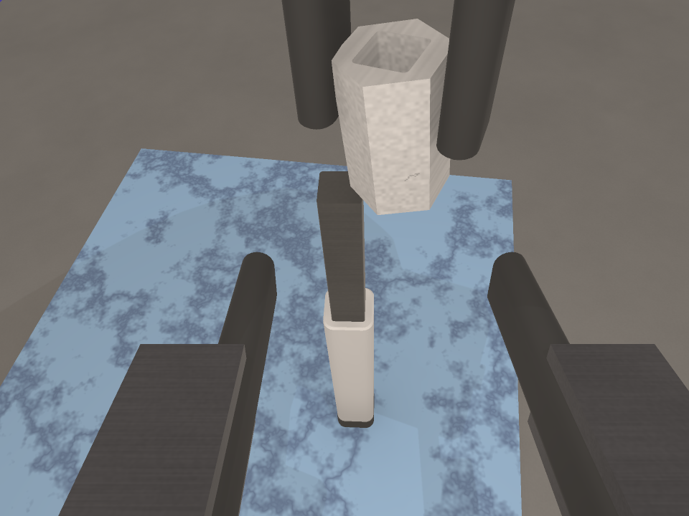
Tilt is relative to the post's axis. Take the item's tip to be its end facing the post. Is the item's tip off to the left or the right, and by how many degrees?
The right, 5°

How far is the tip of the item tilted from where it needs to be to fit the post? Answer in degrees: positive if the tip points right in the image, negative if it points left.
+5°

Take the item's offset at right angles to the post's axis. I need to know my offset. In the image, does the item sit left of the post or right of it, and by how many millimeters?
Right of it, 12.4 mm

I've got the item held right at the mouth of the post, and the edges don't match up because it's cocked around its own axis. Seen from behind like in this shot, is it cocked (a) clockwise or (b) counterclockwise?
a

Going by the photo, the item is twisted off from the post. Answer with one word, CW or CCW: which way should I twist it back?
CCW

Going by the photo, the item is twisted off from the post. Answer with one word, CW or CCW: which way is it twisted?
CW

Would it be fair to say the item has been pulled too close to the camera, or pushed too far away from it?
pulled

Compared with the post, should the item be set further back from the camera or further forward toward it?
Further back

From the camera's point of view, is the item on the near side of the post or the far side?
The near side.
